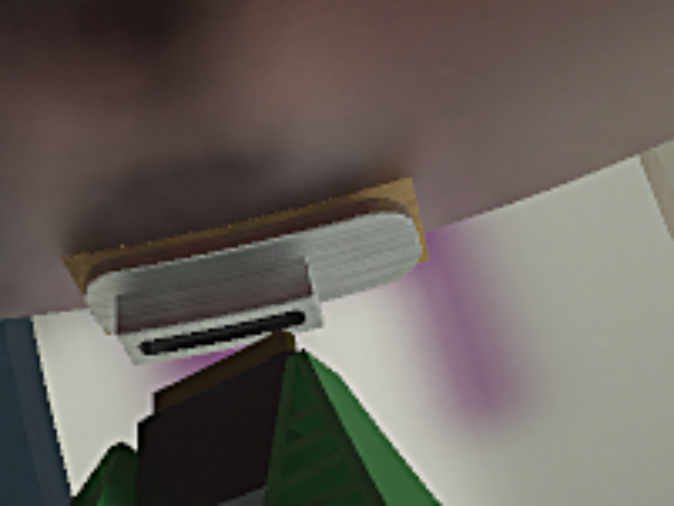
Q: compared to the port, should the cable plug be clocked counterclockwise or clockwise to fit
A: clockwise
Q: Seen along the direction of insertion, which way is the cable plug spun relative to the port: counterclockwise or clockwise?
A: It's spun counterclockwise.
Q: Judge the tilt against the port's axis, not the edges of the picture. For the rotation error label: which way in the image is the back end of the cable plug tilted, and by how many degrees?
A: Left, 2°
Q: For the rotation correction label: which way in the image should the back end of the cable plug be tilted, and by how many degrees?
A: Right, 2°
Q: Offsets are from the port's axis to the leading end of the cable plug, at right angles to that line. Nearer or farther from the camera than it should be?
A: nearer
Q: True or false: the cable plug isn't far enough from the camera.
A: True
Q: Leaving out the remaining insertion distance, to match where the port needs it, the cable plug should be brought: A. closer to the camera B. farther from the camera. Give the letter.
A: B
